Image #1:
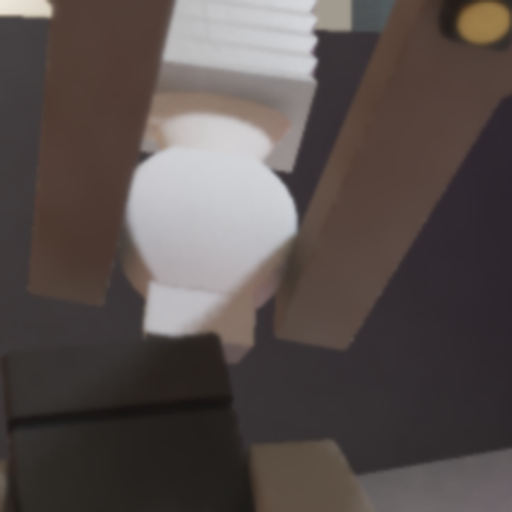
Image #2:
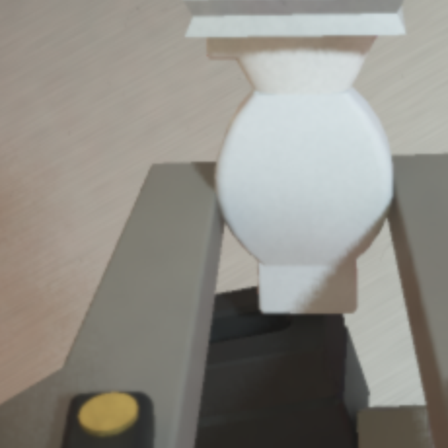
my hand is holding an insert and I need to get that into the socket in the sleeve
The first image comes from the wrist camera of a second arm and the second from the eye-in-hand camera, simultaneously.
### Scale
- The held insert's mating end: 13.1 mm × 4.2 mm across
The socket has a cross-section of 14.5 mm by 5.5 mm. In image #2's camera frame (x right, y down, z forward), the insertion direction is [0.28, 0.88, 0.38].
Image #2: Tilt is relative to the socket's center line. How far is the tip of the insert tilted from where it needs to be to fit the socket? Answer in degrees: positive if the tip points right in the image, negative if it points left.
-15.5°
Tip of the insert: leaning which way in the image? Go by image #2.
Left
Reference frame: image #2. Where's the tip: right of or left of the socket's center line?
Right
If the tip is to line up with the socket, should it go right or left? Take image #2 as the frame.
Left
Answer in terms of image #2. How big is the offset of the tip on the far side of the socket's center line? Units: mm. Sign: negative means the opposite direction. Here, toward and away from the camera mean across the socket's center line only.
-4.6
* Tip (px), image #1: (196, 348)
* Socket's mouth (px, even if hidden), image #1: (109, 373)
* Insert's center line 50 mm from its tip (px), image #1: (218, 71)
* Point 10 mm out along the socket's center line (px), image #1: (98, 302)
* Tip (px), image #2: (309, 304)
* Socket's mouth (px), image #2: (240, 322)
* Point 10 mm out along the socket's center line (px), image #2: (217, 264)
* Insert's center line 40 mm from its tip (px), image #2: (299, 19)
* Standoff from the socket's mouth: 1.6 mm
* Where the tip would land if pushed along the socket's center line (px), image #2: (312, 314)
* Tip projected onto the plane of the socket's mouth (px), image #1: (198, 360)
